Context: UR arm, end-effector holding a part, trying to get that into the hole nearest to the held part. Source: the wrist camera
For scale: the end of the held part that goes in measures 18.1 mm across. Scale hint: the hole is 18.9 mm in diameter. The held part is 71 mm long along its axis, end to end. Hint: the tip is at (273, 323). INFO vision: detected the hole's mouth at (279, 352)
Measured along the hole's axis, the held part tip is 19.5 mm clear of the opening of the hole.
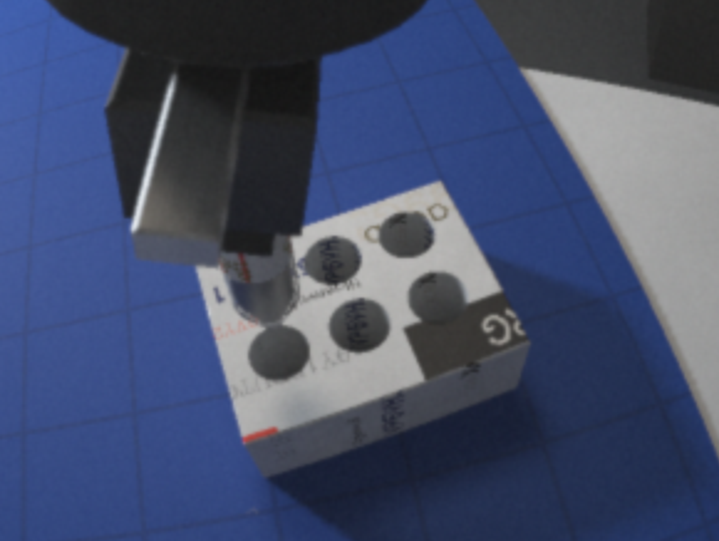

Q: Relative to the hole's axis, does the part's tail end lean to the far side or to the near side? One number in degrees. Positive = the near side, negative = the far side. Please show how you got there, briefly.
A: Tip at (273, 323)
30 mm back along its center line: (257, 263)
If it were straight, that would be at (252, 263)
The difference has a component of 1.4 px to the near side
At about 3.35 px/mm, that's 1.4 / 3.35 = 0.4 mm
Its tail end leans asin(0.4 / 30) = 1° that way, so its tip points to the far side
So: 1

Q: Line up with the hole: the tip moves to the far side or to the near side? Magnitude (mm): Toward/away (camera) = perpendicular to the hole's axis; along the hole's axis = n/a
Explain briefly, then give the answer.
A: Tip at (273, 323), hole at (279, 352)
Gap along the axis ≈ 19.5 mm
Pushed straight in, it lands at (283, 355)
Its miss has a component of 4.0 px to the near side
Scale that way ≈ 2.92 px/mm
Offset = 4.0 / 2.92 = 1.4 mm
So: 1.4 mm to the far side
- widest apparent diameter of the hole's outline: 63 px
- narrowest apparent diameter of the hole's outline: 55 px
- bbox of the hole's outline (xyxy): [248, 325, 310, 381]
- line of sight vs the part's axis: 30°
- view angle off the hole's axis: 29°
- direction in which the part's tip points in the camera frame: [0.18, 0.60, 0.78]
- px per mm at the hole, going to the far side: 2.9
